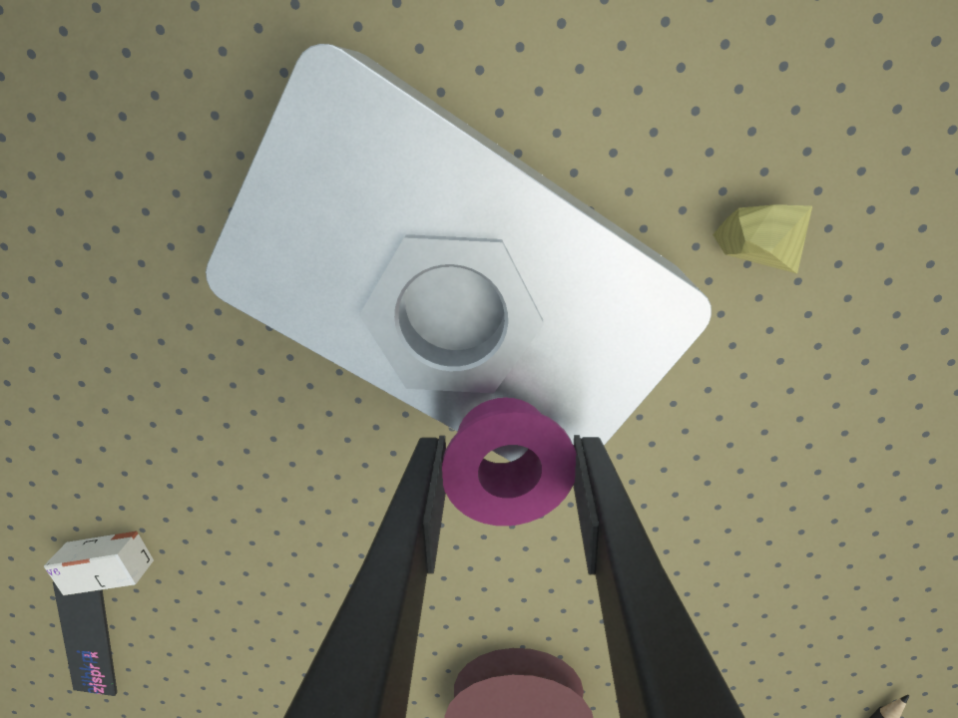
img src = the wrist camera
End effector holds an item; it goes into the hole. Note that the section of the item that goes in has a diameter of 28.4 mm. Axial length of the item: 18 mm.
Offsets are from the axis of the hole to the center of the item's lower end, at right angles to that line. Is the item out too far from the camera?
Yes
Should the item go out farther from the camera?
No
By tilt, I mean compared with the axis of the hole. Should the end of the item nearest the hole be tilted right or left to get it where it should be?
right
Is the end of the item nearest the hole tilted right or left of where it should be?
left
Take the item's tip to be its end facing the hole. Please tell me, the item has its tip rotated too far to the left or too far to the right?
Too far to the left.
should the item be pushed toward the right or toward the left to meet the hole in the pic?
toward the left
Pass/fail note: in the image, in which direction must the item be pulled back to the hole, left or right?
Left
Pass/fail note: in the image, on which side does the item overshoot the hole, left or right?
Right
